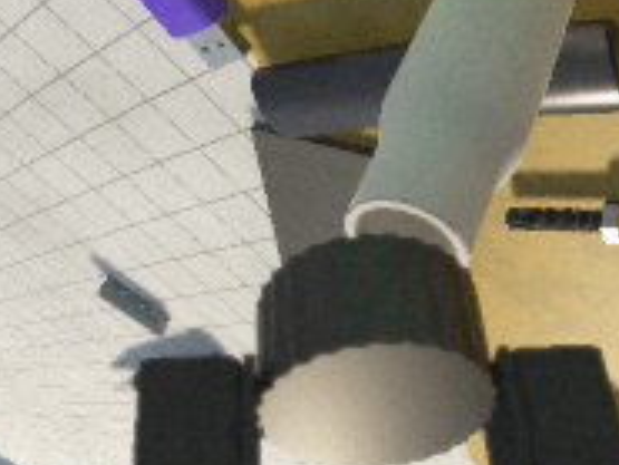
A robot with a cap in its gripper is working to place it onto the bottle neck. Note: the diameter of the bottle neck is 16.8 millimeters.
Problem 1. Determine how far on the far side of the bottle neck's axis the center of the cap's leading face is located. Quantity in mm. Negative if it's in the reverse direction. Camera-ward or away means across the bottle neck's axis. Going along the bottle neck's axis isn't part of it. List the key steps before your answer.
Leading end at (366, 308), bottle neck at (405, 243)
Gap along the axis ≈ 17.2 mm
Pushed straight on, it lands at (419, 187)
Its miss has a component of 57.3 px closer to the camera
Scale that way ≈ 4.76 px/mm
Offset = 57.3 / 4.76 = 12.0 mm
=> -12.0
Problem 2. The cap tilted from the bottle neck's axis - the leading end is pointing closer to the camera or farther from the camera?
Farther
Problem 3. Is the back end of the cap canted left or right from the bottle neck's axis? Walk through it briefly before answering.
Leading end at (366, 308)
10 mm back along its center line: (375, 389)
If it were straight, that would be at (331, 390)
The difference has a component of 40.2 px right
At about 10.17 px/mm, that's 40.2 / 10.17 = 4.0 mm
Its back end leans asin(4.0 / 10) = 24° that way, so its leading end points left
=> Right
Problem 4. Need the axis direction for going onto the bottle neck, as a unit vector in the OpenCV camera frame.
[0.40, -0.85, 0.34]
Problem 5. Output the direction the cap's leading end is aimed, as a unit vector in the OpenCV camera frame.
[-0.03, -0.85, 0.53]
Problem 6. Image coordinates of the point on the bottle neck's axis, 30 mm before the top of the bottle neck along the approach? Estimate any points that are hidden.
(315, 453)
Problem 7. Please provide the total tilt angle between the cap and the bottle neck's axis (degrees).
27
